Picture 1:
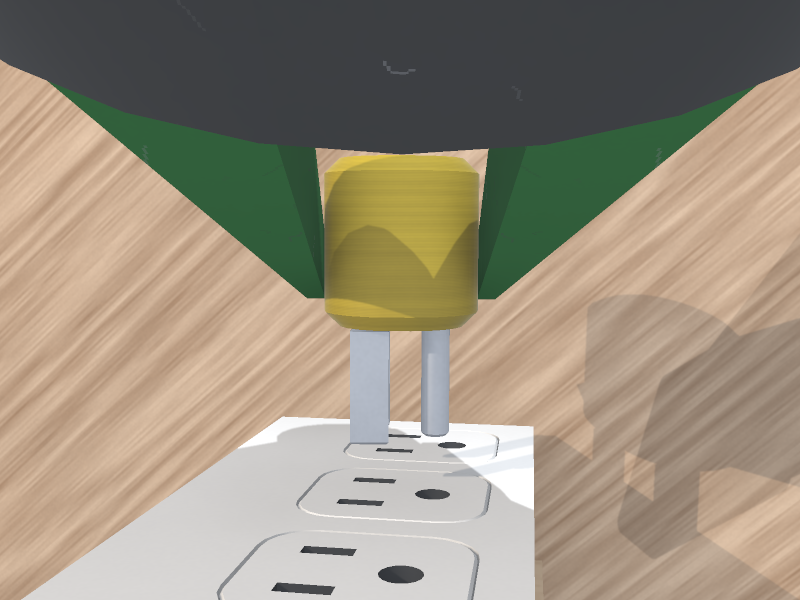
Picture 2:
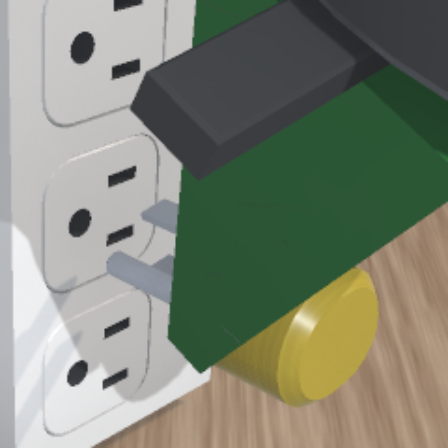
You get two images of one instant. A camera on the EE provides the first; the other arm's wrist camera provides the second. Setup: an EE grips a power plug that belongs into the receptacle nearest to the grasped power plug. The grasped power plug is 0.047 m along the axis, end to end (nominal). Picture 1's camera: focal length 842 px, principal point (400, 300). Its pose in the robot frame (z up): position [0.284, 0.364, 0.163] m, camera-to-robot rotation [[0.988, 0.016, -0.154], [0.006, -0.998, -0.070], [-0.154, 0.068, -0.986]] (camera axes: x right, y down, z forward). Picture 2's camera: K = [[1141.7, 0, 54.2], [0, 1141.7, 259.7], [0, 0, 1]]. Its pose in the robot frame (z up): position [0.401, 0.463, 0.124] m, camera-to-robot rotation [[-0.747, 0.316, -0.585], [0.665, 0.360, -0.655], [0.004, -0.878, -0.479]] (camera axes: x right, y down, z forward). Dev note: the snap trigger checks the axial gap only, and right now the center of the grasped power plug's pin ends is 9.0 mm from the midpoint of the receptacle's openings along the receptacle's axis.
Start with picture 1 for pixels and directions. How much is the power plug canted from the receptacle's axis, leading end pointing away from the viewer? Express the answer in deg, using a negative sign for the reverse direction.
1

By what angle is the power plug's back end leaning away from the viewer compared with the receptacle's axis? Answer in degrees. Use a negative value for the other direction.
-1

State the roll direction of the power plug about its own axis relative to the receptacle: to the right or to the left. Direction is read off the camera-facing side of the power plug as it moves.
right

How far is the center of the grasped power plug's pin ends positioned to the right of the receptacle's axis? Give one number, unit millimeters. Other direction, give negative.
0.4

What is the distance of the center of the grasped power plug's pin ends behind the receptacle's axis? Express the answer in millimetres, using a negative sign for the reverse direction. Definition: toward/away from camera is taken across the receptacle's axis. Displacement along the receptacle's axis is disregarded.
3.9

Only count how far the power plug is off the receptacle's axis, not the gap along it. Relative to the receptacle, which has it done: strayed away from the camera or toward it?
away
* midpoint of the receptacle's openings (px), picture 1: (397, 492)
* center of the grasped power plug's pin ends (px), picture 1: (400, 434)
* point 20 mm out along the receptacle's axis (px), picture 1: (398, 374)
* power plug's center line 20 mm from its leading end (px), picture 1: (401, 318)
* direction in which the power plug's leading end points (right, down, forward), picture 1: [0.00, 1.00, 0.09]
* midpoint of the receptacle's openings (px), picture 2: (102, 213)
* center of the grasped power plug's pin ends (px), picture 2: (135, 248)
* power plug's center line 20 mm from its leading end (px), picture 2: (215, 285)
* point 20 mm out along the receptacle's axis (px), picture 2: (178, 250)
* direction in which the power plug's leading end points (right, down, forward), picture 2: [-0.66, -0.34, 0.67]
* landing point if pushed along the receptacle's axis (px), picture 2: (102, 231)
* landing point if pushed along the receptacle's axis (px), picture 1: (400, 485)

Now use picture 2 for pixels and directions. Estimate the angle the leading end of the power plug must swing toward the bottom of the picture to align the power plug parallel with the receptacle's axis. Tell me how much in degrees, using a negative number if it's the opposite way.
-1

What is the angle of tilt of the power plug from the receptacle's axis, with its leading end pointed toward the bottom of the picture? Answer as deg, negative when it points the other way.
1
